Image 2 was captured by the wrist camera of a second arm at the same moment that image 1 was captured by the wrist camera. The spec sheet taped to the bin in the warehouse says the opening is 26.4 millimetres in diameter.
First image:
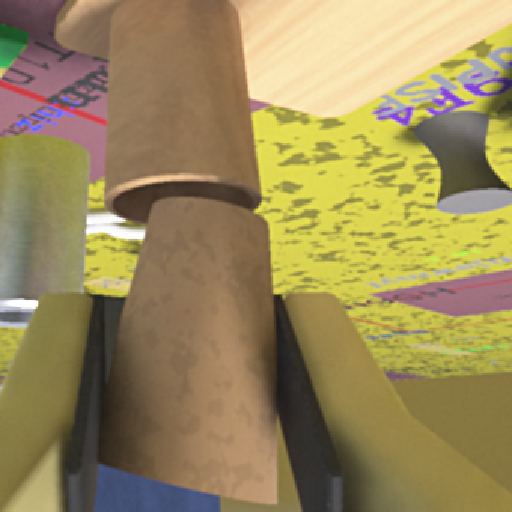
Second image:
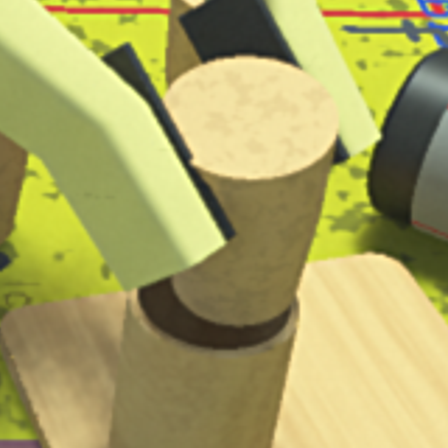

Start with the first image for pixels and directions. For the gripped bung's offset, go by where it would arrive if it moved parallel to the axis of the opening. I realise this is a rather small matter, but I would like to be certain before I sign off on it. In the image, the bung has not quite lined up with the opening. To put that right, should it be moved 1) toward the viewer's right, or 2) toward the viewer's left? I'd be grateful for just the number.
2
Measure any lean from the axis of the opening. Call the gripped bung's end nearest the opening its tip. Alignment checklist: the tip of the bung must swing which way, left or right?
left
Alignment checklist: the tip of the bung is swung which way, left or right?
right
